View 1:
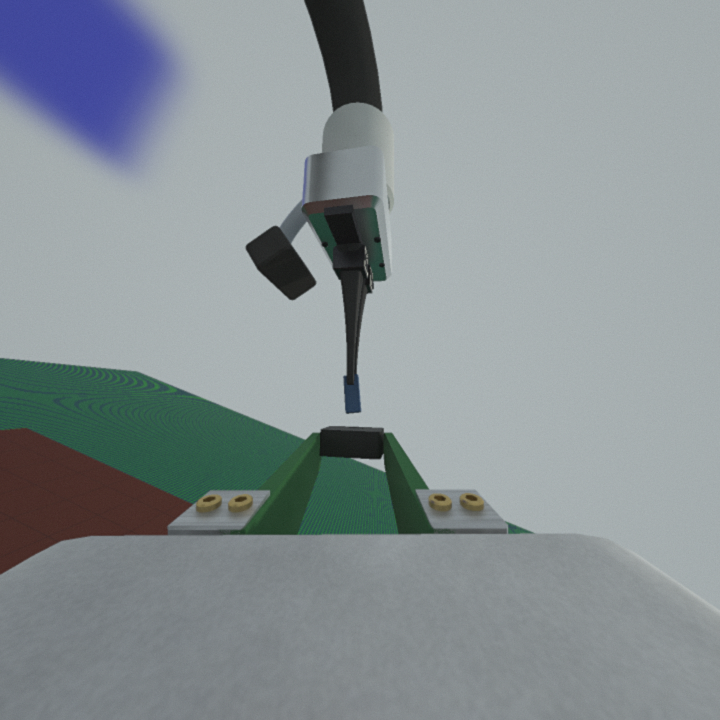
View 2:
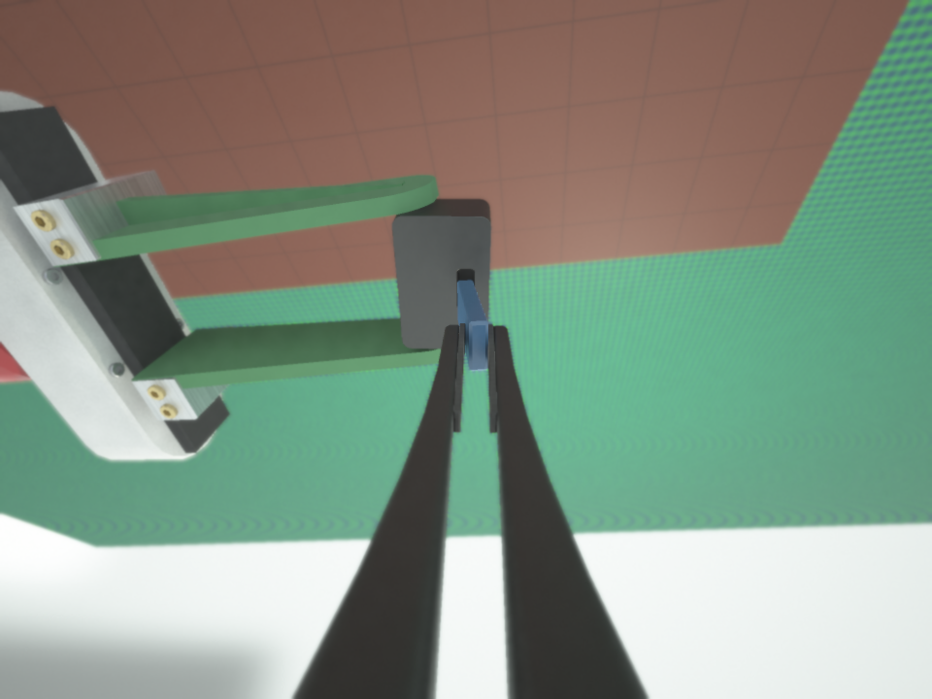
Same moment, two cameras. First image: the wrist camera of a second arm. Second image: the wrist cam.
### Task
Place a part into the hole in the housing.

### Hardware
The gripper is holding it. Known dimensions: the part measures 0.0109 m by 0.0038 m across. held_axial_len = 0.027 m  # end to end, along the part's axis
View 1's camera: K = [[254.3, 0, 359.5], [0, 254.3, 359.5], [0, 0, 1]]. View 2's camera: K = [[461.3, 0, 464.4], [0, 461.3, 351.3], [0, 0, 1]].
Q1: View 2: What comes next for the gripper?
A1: Tilt the part's back end 7 degrees left and 7 degrees away from the camera, pivoting on its tip. Move the part 2 mm away from the camera. Then slide it straight in.

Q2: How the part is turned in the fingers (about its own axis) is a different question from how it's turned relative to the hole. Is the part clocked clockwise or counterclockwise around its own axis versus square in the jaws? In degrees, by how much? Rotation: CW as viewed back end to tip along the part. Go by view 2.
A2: 0 degrees
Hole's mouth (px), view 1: (355, 427)
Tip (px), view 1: (353, 413)
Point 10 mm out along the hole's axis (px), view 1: (355, 412)
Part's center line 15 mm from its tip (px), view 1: (352, 391)
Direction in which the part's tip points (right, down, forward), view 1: [0.08, 0.95, -0.30]
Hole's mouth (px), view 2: (465, 289)
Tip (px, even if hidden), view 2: (465, 300)
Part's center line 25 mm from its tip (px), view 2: (477, 343)
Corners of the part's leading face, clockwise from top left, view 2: (459, 282), (470, 281), (470, 318), (460, 319)
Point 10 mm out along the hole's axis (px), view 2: (464, 307)
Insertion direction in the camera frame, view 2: [0.03, -0.55, 0.83]
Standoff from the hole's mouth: 10 mm
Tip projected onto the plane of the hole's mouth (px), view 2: (466, 284)
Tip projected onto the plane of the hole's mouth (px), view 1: (353, 427)
